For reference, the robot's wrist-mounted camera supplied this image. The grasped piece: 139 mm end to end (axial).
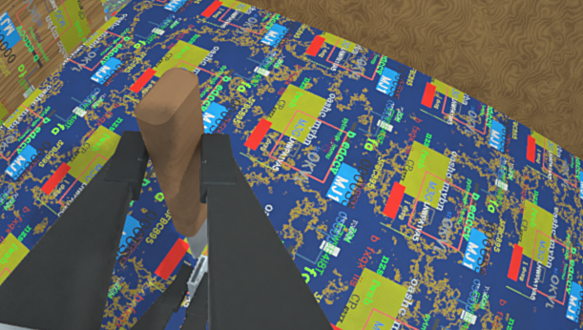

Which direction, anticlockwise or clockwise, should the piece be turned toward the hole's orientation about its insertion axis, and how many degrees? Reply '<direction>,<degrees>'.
anticlockwise,8
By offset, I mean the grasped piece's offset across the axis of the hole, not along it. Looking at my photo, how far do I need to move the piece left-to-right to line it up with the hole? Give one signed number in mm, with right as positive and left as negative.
-3.5 mm
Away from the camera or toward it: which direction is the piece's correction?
Toward the camera.
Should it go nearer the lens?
Yes
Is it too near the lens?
No
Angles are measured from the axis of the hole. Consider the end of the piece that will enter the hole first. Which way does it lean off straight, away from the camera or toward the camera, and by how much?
Away from the camera, 8°
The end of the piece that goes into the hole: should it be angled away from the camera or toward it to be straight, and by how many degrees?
Toward the camera, 8°
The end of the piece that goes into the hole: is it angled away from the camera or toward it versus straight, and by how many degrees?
Away from the camera, 8°
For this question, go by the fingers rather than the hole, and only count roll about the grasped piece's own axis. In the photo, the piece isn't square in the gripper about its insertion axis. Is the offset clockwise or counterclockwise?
Clockwise
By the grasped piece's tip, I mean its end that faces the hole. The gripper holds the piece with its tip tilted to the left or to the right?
The tip is tilted to the right.
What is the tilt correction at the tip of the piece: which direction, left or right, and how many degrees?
Left, 4°
